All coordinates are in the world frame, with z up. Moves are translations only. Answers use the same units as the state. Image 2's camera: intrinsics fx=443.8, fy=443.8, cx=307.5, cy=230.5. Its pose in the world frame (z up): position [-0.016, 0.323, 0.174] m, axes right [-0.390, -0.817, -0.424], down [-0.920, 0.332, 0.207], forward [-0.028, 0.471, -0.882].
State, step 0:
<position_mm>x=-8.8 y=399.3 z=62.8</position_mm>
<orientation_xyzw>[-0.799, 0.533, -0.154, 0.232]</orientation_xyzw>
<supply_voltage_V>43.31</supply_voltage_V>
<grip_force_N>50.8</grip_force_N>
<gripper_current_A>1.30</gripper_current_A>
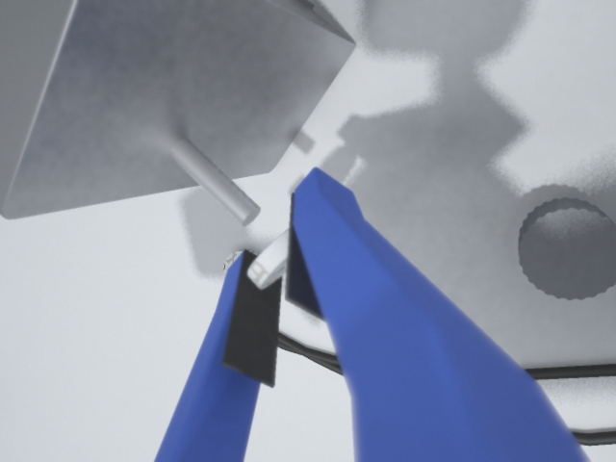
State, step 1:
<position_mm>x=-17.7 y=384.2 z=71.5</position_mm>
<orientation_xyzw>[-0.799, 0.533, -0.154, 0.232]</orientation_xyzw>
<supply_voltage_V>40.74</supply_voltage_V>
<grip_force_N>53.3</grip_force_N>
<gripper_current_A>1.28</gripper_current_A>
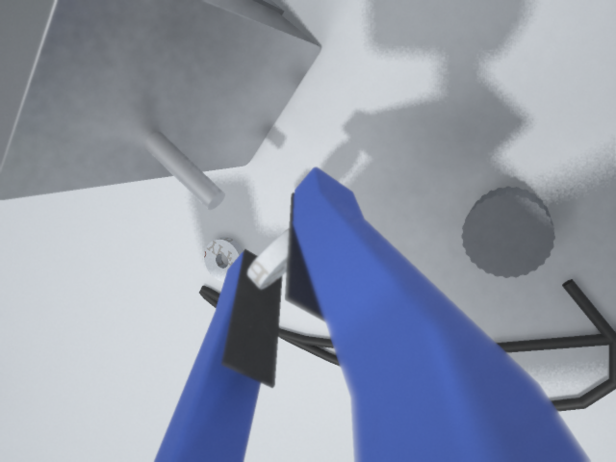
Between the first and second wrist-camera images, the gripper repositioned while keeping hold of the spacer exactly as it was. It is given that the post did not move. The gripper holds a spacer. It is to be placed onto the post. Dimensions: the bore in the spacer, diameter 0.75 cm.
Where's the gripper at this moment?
x=-17.7 y=384.2 z=71.5
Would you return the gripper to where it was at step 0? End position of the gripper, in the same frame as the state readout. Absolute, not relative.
x=-8.8 y=399.3 z=62.8
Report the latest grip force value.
53.3 N
